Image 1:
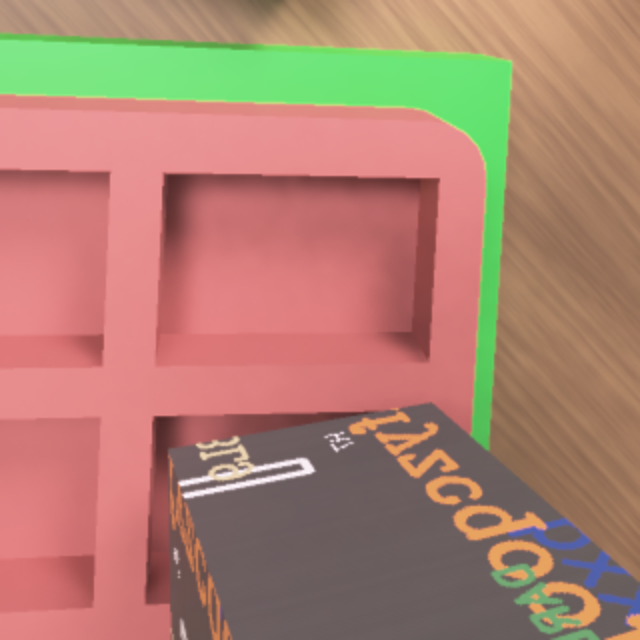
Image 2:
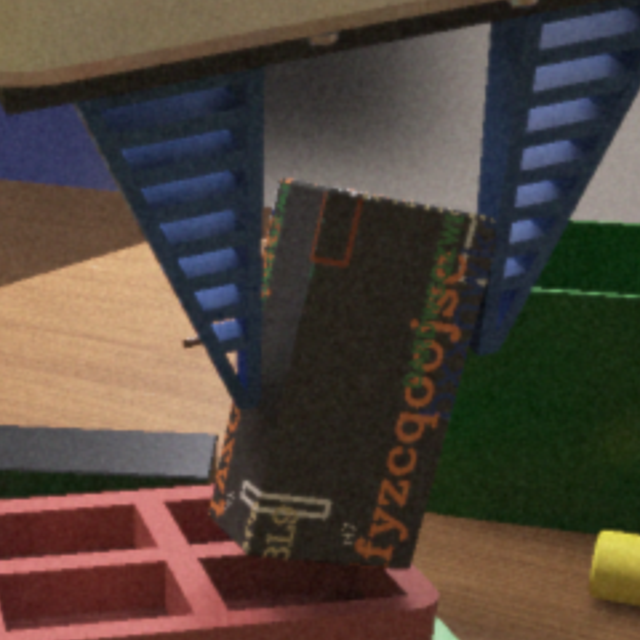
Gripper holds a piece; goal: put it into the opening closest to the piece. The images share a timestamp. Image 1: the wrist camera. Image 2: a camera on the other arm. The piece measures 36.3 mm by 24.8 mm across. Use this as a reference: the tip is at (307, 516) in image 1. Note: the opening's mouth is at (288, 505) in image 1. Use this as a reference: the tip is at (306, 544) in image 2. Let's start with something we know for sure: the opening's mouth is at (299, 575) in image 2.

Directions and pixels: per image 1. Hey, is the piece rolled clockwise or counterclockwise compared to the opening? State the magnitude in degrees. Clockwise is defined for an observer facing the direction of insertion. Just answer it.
counterclockwise, 3.2°

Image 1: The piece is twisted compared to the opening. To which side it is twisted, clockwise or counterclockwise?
Counterclockwise

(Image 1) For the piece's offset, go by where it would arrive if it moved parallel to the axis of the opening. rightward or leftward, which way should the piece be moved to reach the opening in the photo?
leftward

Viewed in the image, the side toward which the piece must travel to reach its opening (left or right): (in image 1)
Left

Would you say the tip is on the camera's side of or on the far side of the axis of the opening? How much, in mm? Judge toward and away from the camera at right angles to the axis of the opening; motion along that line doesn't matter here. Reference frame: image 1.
camera's side, 1.8 mm
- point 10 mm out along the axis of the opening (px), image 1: (294, 552)
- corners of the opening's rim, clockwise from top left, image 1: (152, 416), (426, 410), (416, 590), (144, 605)
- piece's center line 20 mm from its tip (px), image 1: (361, 607)
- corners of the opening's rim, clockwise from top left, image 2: (196, 557), (362, 543), (408, 595), (228, 611)
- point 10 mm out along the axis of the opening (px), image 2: (301, 532)
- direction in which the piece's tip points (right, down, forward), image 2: [-0.17, 0.93, 0.31]
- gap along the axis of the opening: 6.2 mm
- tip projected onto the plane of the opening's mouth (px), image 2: (304, 570)
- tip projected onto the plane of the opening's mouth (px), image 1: (302, 489)
